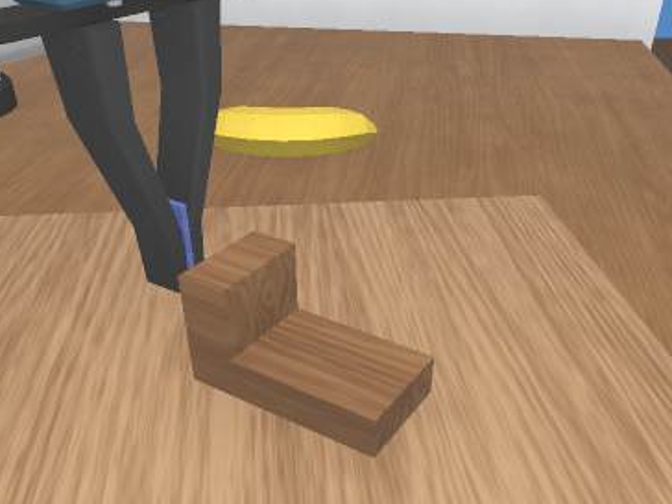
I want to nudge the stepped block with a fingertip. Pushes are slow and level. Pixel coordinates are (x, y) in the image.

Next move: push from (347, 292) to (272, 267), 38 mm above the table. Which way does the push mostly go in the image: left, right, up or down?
left

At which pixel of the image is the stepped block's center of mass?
(290, 345)

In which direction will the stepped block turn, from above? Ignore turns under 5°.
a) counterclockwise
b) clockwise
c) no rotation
a
